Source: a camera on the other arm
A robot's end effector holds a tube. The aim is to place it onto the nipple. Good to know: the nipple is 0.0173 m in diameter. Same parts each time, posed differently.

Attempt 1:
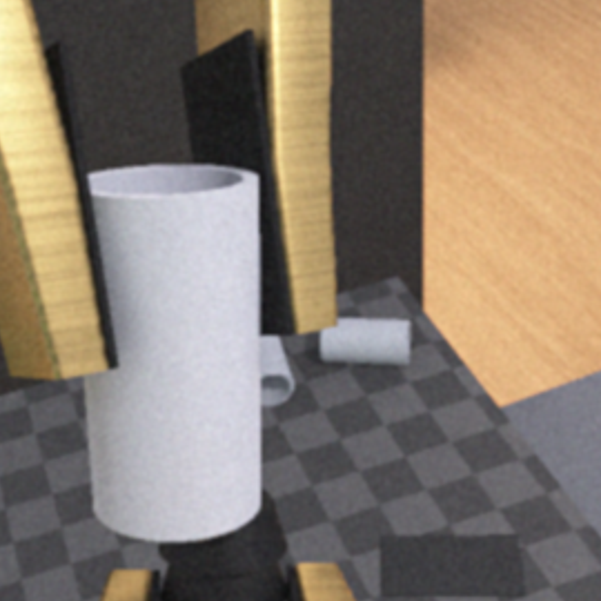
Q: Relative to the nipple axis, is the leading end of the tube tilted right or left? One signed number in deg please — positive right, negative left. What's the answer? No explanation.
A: 0
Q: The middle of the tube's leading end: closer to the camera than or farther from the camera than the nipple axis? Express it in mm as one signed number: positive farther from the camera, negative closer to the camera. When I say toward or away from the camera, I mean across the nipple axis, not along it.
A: -6
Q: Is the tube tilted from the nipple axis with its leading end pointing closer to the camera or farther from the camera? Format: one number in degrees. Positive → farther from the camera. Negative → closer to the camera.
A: 4
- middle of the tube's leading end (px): [177, 503]
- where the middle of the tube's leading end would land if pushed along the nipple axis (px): [178, 521]
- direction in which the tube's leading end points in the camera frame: [0.03, 0.92, 0.39]

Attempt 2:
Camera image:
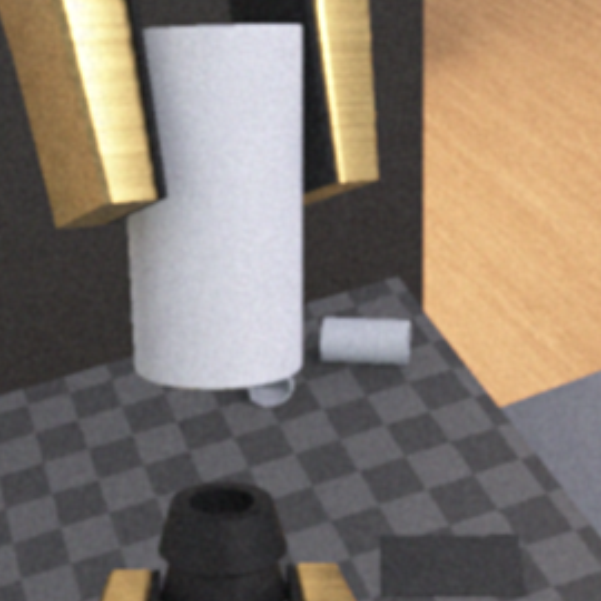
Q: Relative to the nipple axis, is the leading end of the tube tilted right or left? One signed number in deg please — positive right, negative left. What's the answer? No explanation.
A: 0
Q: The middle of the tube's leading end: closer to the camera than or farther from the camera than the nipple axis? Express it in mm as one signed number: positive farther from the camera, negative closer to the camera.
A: 0
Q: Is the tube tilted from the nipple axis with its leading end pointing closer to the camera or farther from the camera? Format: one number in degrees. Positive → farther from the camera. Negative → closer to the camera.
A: 0
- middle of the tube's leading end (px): [218, 366]
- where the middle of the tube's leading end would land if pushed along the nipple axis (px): [221, 500]
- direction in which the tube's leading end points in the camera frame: [0.03, 0.94, 0.33]

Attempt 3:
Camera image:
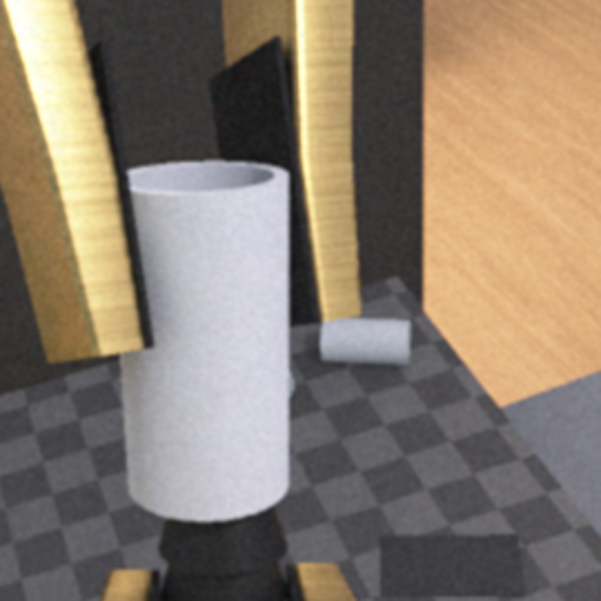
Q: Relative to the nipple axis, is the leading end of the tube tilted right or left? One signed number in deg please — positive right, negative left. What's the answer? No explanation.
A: 0
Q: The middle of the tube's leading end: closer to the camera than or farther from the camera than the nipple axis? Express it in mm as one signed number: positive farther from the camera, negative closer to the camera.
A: 0
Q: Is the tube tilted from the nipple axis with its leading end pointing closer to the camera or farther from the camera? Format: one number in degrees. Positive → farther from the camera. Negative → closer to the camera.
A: 5
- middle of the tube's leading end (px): [208, 485]
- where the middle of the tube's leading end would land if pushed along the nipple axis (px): [209, 500]
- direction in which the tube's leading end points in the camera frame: [0.03, 0.92, 0.40]

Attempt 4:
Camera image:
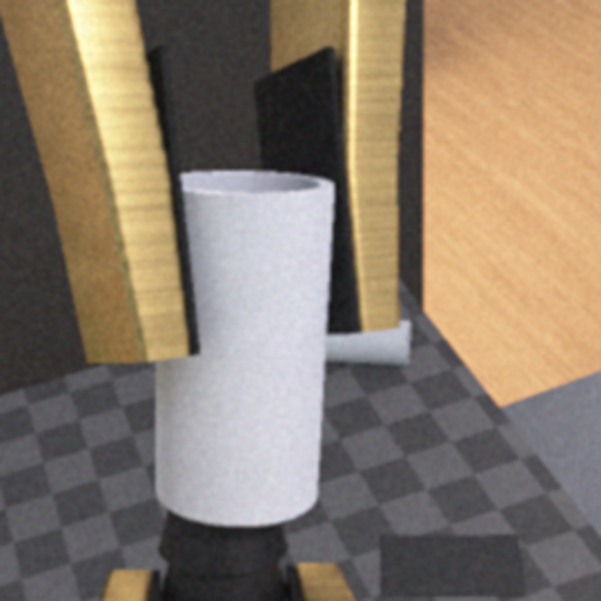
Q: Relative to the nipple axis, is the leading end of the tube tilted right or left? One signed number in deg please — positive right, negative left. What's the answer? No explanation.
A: -2
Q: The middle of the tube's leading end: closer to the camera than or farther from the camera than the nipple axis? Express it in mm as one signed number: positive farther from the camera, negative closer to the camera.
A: 0
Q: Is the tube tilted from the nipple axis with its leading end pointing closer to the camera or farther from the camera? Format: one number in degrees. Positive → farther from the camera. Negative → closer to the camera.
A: 2
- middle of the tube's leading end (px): [236, 493]
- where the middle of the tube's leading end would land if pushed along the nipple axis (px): [236, 501]
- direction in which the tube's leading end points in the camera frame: [-0.01, 0.94, 0.35]

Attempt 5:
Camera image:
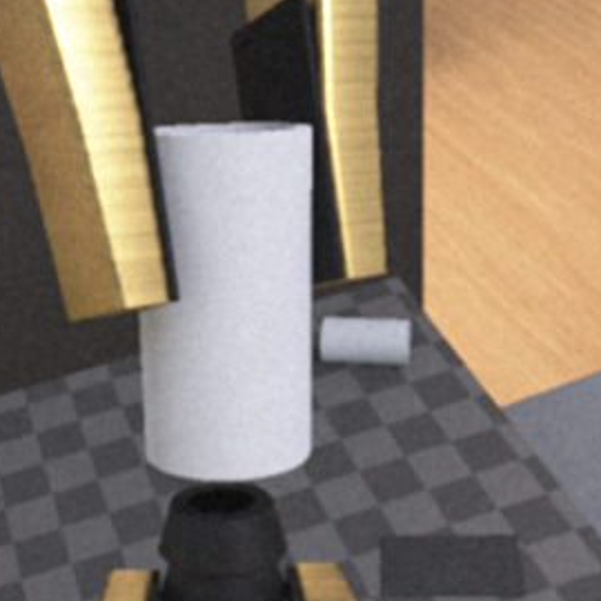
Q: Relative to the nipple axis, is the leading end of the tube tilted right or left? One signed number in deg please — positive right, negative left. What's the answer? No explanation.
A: 0
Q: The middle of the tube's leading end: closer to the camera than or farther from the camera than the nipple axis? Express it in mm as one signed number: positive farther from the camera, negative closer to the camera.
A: -2
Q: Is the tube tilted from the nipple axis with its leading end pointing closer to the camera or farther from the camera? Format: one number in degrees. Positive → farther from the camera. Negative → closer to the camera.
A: 0
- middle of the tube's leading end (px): [228, 452]
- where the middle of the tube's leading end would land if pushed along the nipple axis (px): [229, 504]
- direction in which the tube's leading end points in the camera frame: [0.03, 0.94, 0.33]

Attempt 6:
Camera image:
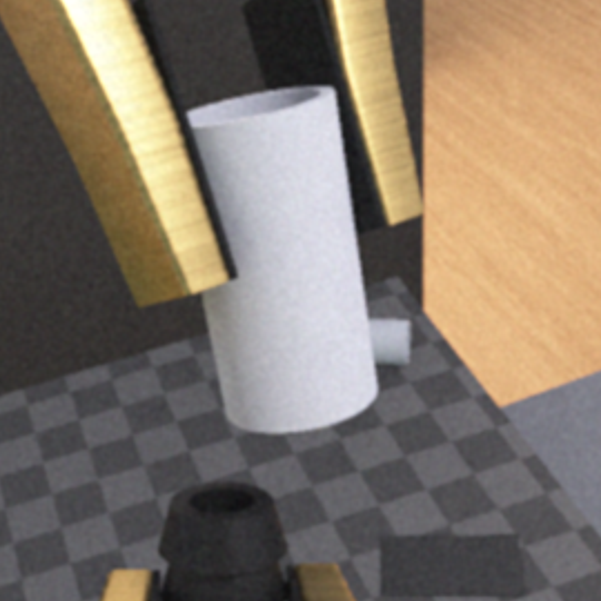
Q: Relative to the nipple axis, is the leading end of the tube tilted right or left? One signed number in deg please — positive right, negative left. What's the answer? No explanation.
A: 9
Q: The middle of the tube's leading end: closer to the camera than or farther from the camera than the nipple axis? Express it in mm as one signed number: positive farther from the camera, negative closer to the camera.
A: 11
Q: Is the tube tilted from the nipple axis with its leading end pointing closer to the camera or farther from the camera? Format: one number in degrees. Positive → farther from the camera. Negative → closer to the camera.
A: 5
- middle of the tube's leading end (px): [301, 401]
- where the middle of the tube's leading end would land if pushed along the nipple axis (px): [301, 469]
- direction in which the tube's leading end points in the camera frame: [0.20, 0.89, 0.40]

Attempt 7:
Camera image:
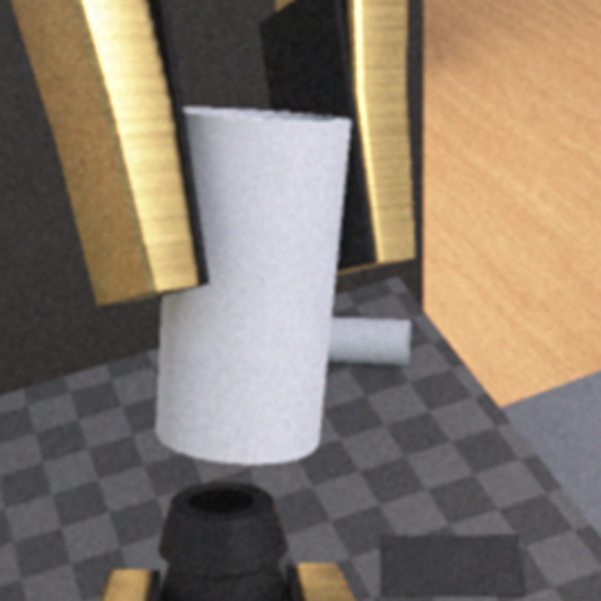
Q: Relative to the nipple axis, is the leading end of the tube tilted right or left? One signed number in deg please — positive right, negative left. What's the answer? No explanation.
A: -5
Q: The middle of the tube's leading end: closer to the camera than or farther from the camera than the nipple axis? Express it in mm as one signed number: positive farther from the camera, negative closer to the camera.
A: 0
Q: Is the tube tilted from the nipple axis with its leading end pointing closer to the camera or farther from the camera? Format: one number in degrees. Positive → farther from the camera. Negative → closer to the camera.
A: 0
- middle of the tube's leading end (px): [236, 437]
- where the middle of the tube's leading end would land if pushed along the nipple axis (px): [238, 500]
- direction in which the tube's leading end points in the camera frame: [-0.06, 0.94, 0.33]

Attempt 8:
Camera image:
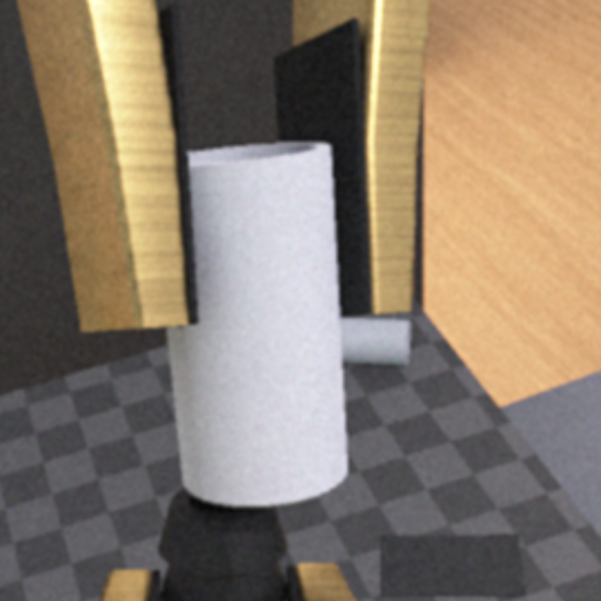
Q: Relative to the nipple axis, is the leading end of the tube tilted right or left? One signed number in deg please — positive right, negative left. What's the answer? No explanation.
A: 4
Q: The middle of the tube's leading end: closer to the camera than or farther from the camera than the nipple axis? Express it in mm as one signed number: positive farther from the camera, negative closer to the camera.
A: -3
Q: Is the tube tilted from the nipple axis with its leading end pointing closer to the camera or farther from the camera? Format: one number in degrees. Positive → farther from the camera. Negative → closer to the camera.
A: 0
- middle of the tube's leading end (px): [264, 475]
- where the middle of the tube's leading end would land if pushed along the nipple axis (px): [265, 508]
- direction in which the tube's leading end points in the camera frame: [0.09, 0.94, 0.33]
